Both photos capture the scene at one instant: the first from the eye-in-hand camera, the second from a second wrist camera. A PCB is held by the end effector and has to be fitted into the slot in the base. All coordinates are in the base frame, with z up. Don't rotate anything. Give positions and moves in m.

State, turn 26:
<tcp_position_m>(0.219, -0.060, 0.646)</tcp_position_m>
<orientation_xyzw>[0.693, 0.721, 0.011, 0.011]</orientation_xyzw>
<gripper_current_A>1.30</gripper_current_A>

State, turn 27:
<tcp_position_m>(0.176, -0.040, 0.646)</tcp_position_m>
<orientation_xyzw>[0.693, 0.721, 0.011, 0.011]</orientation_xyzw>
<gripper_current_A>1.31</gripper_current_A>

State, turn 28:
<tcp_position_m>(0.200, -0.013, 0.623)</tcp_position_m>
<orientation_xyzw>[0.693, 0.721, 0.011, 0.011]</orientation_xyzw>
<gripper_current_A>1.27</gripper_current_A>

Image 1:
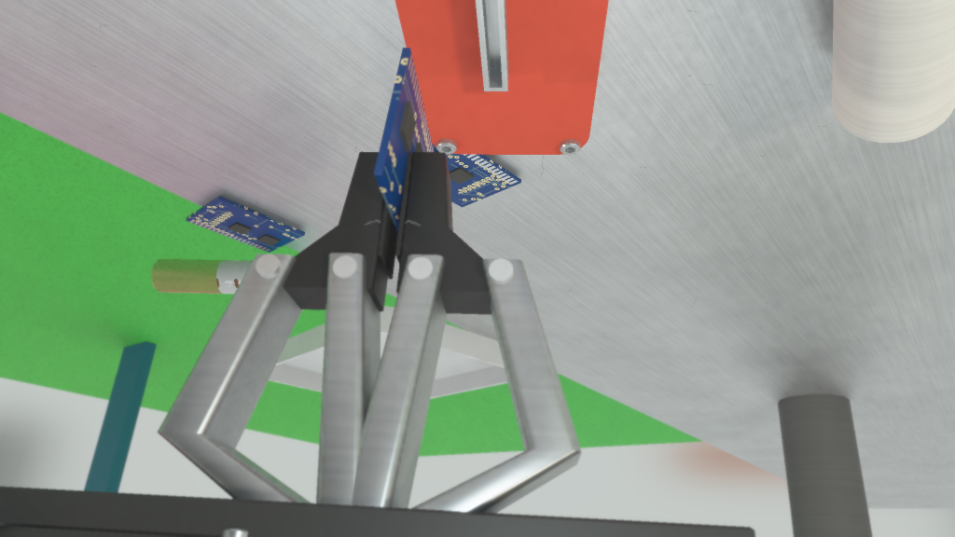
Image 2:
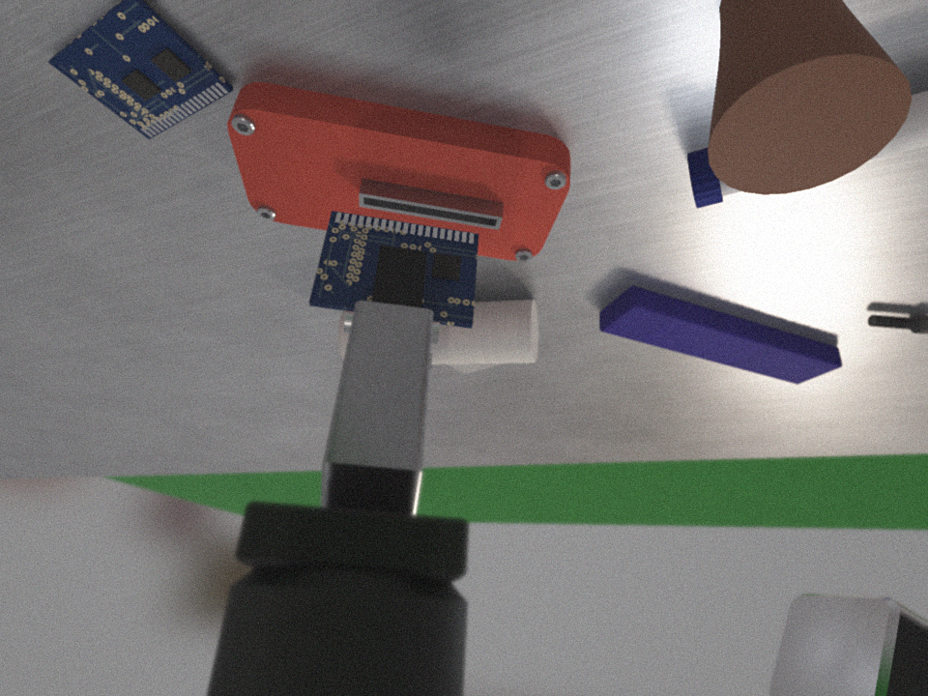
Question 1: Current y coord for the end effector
-0.013
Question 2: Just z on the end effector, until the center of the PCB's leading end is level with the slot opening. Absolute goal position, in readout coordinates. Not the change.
(0.200, -0.013, 0.605)
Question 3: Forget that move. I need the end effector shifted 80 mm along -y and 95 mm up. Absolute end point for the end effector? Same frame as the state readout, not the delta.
(0.200, -0.093, 0.718)
